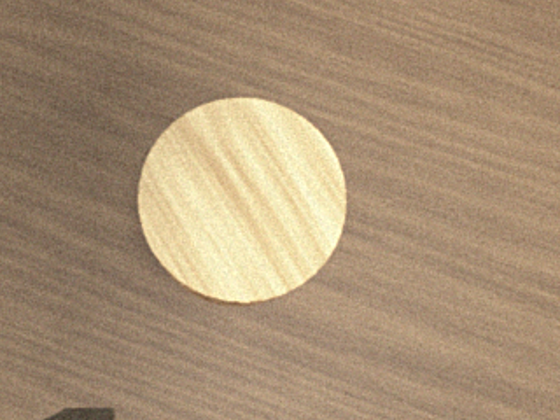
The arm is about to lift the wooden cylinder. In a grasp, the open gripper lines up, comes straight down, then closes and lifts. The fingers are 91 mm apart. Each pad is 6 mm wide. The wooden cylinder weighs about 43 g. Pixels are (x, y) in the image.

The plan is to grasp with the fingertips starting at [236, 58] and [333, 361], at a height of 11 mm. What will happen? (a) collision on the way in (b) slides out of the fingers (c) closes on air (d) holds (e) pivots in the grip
d
